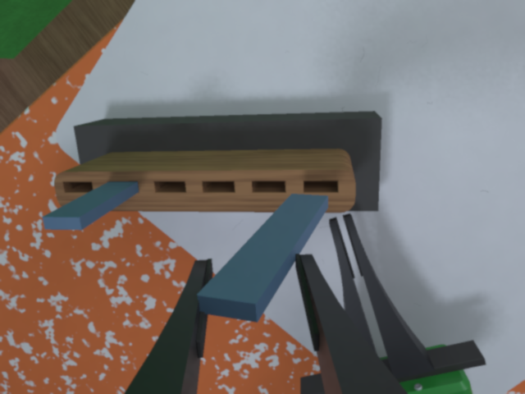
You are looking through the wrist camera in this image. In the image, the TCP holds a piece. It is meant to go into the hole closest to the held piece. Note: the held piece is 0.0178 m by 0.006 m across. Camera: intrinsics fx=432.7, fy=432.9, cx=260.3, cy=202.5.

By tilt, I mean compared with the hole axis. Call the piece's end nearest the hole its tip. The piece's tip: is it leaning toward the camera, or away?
toward
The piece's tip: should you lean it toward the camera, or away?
away
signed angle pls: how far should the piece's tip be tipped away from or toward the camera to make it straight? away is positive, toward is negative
+2°
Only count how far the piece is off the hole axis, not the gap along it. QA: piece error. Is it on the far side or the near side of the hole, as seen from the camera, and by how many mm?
Far side, 1.0 mm
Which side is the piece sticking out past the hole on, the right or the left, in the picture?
left
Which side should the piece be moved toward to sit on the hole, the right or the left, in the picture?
right
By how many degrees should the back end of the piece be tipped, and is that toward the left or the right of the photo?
11°, toward the right.
